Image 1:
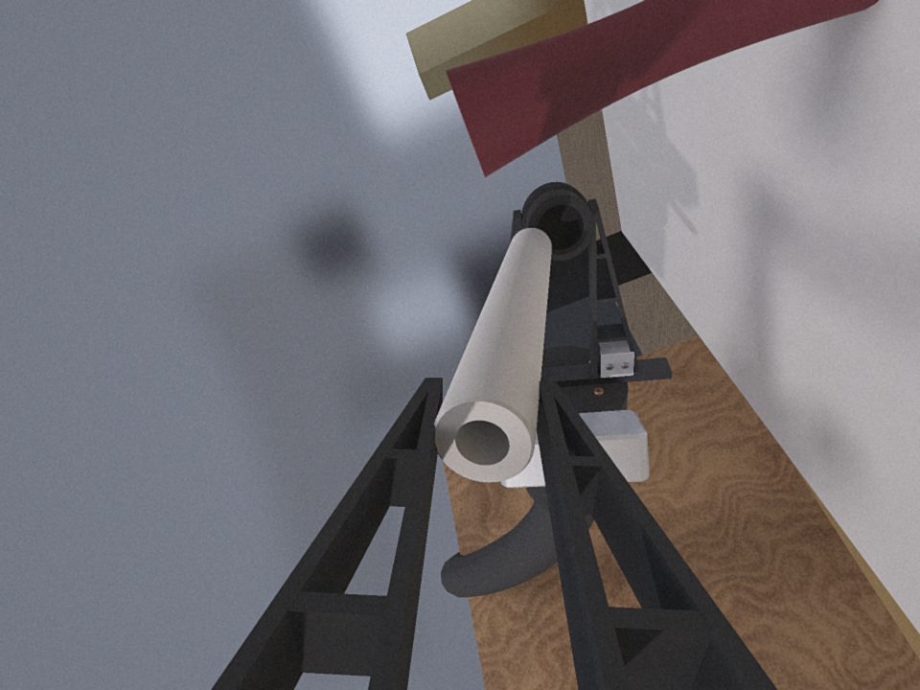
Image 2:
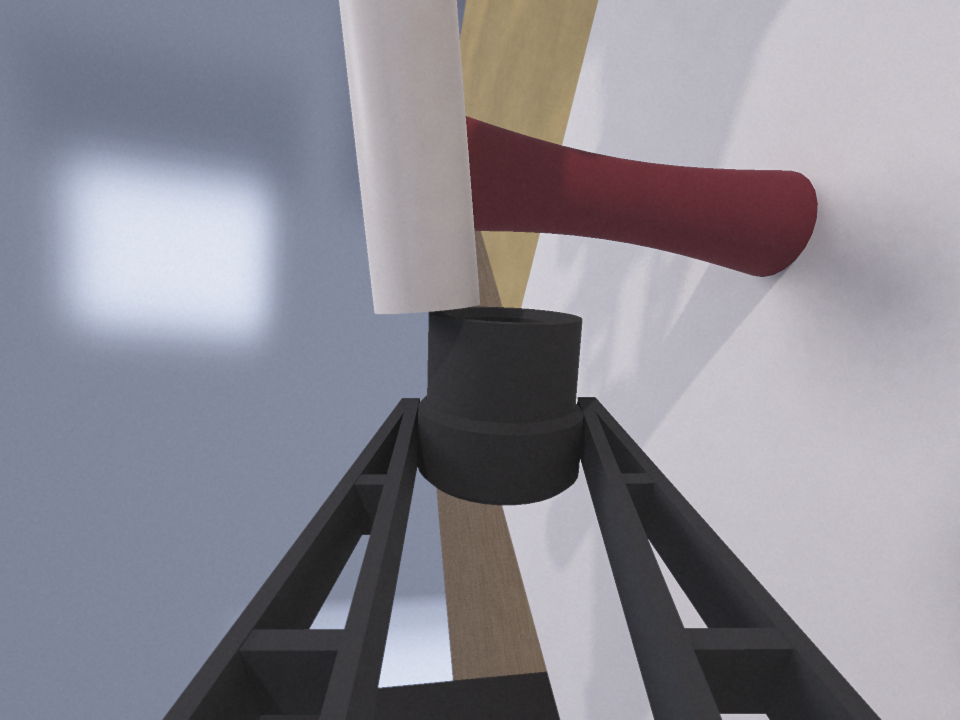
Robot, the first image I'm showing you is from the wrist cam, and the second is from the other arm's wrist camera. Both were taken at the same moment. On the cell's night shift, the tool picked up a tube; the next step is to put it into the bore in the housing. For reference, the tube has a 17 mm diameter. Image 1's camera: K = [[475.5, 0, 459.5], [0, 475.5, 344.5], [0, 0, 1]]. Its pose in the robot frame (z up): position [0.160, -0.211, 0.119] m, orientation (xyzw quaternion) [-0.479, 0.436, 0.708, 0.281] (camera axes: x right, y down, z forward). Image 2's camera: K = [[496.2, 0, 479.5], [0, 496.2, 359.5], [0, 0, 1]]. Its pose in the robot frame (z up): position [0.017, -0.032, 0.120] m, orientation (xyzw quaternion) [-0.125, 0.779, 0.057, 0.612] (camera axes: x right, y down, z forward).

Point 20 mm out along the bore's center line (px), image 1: (567, 240)
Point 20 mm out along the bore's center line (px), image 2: (510, 194)
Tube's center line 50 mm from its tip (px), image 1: (521, 286)
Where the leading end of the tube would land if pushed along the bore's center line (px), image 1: (530, 247)
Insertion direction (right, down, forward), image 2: [-0.04, 0.98, 0.20]
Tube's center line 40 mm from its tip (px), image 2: (402, 38)

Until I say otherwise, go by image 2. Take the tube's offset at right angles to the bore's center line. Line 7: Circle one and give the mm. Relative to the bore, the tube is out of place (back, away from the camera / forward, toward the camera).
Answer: Forward, toward the camera, 5.8 mm

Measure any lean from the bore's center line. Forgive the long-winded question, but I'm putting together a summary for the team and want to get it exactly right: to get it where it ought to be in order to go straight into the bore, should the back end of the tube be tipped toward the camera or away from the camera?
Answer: Toward

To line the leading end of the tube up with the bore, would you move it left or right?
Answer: Right

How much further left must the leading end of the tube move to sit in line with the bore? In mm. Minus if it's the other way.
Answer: -13.0
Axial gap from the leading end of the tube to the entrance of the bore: 1.2 mm
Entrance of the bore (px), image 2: (505, 314)
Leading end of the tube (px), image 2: (427, 308)
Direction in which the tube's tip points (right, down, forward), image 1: [0.19, -0.42, 0.89]
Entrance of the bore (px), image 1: (560, 228)

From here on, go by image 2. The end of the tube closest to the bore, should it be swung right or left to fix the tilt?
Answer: It should be swung left.

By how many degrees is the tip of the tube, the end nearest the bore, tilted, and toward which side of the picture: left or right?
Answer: 7° to the right
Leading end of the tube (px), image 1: (530, 248)
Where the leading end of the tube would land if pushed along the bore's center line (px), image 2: (427, 315)

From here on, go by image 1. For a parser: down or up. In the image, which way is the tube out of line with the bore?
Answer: down

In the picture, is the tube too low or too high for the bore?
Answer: It's too low in the picture.
